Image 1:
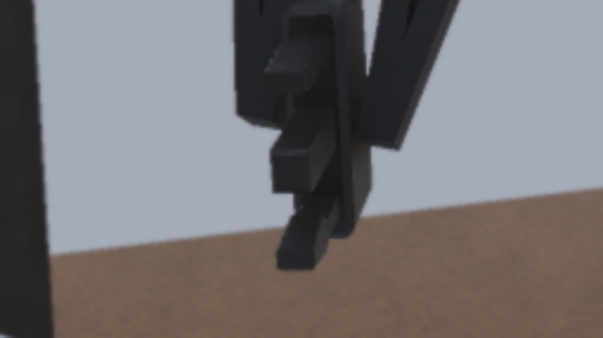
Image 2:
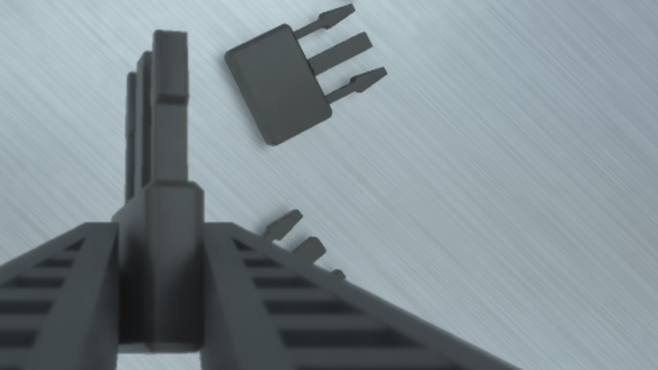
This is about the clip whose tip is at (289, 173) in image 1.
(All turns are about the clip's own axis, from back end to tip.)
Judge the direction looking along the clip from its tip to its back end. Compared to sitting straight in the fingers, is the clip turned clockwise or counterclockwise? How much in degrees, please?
counterclockwise, 12 degrees
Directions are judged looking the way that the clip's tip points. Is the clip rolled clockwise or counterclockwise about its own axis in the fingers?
clockwise
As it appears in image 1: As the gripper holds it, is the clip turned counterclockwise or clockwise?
counterclockwise
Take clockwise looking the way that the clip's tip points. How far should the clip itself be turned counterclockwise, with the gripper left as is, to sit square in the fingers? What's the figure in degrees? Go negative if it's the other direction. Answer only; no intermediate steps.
12
